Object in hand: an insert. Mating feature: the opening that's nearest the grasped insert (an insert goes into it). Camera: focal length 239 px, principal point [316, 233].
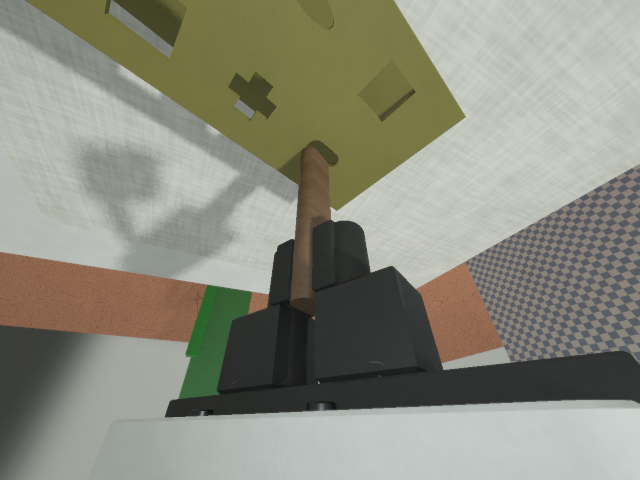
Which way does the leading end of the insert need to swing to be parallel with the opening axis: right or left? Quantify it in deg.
0°
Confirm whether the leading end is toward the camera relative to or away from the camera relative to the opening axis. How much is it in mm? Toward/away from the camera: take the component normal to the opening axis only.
Away, 3.0 mm
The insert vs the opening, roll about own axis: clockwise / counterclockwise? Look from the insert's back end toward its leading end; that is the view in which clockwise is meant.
Clockwise
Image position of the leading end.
[314, 160]
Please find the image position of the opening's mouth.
[322, 155]
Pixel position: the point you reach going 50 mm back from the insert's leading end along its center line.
[314, 232]
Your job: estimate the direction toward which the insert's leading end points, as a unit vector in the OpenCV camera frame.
[0.00, -0.77, 0.63]
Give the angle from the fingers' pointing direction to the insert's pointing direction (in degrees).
0°
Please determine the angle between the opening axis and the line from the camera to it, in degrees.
33°
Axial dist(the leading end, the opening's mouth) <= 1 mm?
Yes
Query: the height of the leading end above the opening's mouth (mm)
0.2 mm
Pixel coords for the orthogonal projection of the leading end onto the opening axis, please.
[322, 155]
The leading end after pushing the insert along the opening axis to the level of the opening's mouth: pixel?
[314, 160]
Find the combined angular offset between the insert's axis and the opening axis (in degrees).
0°
